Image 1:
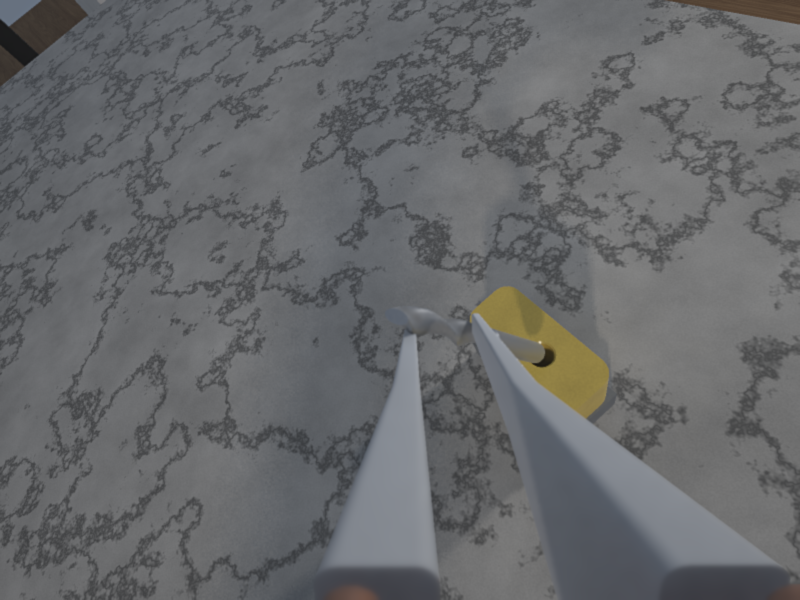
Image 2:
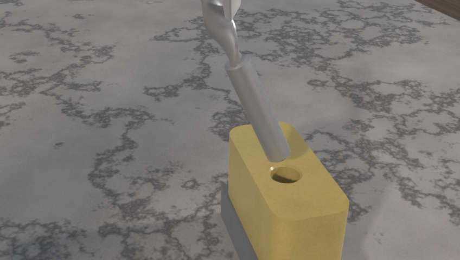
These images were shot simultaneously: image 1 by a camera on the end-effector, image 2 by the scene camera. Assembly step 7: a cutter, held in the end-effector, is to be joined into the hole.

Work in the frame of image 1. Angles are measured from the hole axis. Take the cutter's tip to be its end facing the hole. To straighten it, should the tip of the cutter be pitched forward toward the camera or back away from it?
The tip should be pitched forward toward the camera.
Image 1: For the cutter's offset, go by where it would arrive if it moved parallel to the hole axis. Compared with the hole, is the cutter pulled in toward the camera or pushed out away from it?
Pulled in
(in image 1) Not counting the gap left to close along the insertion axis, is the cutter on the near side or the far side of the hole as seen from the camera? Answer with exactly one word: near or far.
near
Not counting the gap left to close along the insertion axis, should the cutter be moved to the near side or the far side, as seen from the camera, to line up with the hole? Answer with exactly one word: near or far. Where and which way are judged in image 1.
far
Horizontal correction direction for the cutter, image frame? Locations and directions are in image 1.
right
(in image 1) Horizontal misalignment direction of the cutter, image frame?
left
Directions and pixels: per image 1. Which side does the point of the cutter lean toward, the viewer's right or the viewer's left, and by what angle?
The viewer's right, 21°
